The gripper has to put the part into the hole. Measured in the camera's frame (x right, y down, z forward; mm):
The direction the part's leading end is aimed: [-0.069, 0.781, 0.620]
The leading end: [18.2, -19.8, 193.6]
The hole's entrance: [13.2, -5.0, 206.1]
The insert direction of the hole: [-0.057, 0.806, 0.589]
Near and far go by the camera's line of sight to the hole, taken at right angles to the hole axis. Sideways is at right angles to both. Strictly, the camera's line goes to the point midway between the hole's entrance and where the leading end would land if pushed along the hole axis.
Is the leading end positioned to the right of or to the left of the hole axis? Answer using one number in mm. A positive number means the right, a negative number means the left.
+4.1
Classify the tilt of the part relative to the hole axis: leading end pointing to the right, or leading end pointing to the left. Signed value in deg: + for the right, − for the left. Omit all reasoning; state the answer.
-1.0
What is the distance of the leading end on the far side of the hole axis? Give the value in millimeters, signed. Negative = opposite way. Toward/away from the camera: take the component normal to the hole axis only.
-0.9
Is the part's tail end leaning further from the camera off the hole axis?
no
